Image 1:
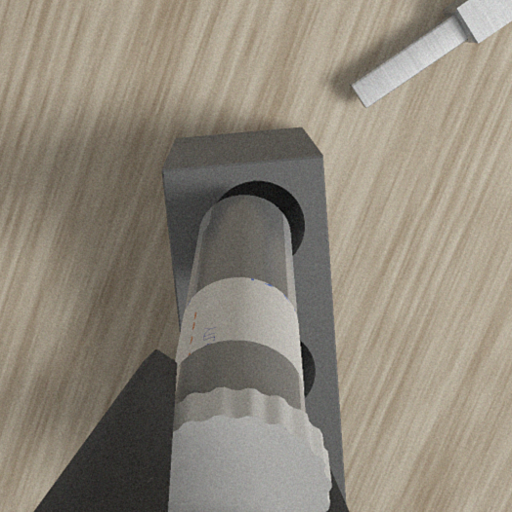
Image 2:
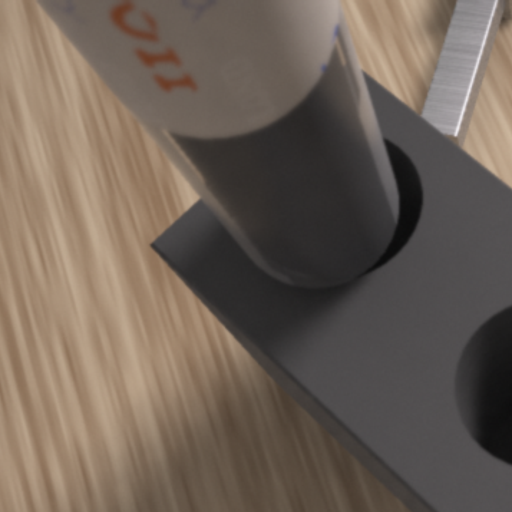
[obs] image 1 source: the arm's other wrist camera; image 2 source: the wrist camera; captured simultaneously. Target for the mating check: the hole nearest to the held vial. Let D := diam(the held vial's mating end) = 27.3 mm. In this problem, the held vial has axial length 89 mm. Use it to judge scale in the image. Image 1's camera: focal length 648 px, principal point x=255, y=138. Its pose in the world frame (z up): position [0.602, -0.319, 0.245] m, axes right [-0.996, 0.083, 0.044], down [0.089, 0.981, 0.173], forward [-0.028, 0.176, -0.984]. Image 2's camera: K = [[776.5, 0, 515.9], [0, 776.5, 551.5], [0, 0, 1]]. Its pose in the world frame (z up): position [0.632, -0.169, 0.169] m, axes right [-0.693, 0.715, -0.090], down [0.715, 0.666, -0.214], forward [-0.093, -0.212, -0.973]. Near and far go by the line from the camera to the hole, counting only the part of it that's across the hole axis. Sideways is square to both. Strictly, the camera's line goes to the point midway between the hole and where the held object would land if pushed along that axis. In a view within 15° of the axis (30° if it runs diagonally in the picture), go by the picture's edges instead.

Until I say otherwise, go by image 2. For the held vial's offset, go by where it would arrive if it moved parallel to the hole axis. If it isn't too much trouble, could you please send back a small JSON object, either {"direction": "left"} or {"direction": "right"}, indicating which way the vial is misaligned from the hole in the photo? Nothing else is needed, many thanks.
{"direction": "left"}

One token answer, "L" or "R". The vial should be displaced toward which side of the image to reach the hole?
R

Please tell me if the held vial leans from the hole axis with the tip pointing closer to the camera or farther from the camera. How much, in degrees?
11° farther

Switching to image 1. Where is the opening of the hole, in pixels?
x=257, y=226

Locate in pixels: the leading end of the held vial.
x=244, y=234

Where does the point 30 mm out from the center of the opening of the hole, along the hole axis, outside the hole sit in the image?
x=262, y=262

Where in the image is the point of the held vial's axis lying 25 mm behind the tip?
x=242, y=281

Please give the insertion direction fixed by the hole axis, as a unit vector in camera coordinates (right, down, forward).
[-0.04, -0.17, 0.98]

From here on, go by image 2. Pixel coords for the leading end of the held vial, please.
x=317, y=208

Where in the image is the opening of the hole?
x=338, y=204

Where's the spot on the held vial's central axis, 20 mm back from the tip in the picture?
x=279, y=139

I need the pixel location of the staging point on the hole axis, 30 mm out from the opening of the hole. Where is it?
x=267, y=57

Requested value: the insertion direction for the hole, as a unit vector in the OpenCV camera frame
[0.09, 0.21, 0.97]

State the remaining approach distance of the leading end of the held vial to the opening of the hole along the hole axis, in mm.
3.7 mm

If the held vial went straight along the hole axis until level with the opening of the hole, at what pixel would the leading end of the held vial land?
x=324, y=222

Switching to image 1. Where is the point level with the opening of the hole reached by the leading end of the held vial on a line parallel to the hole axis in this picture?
x=244, y=230
